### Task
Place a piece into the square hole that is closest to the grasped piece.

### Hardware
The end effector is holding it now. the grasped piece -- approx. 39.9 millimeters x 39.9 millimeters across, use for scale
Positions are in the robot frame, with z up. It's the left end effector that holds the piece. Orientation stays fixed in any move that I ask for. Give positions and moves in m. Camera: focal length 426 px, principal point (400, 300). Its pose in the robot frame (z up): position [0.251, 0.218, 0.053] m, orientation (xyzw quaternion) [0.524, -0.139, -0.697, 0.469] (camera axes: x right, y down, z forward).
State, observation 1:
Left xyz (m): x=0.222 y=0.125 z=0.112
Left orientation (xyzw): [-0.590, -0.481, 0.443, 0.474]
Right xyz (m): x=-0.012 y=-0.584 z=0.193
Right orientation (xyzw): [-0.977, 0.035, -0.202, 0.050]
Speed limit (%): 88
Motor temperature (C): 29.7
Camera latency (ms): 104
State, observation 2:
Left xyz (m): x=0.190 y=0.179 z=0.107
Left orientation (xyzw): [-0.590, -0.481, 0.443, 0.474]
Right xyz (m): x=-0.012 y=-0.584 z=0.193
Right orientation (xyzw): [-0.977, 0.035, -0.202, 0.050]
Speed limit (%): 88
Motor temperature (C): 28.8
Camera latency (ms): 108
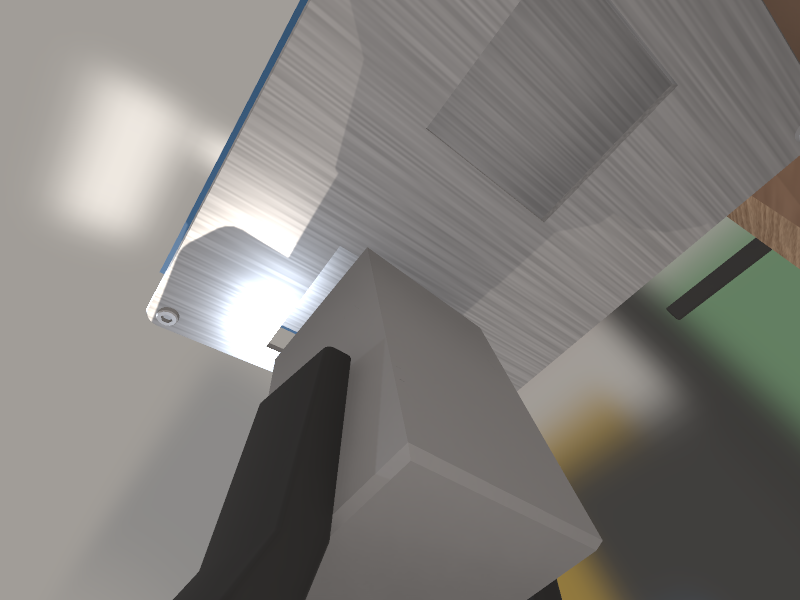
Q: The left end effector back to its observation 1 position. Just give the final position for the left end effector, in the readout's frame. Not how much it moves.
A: x=0.222 y=0.125 z=0.112
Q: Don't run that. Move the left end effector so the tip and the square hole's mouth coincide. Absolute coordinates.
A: x=0.182 y=0.182 z=0.112
